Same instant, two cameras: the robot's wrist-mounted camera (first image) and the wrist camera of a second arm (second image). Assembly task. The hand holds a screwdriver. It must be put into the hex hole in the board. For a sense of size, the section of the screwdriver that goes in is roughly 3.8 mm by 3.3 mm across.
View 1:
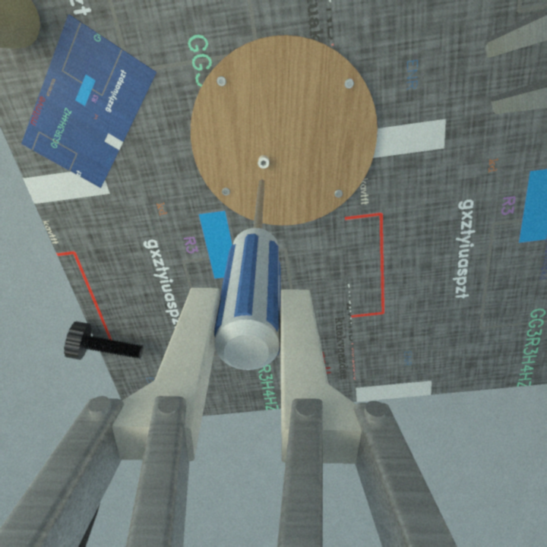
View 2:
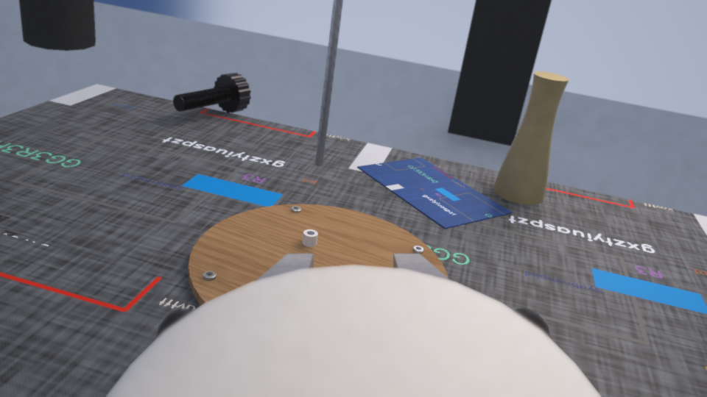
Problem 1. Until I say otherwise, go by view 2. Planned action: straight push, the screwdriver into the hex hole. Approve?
Yes. It's lined up and straight, so push it straight in.
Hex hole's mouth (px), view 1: (263, 163)
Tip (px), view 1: (261, 182)
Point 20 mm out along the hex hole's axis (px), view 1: (262, 173)
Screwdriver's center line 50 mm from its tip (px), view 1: (258, 217)
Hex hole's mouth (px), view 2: (310, 232)
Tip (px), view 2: (318, 165)
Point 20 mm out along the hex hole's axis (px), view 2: (315, 195)
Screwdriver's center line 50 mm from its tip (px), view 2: (331, 53)
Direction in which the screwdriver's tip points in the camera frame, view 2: [-0.13, 0.89, 0.43]
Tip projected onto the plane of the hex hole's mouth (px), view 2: (310, 232)
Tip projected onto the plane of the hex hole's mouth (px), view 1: (263, 163)
